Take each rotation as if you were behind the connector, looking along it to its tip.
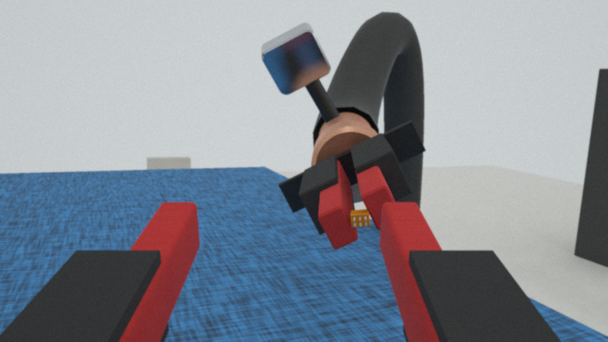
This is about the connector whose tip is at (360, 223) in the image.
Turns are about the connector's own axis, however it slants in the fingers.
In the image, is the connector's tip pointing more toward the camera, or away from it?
toward
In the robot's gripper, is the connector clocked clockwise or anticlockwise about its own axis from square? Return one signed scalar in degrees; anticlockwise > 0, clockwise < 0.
+19.9
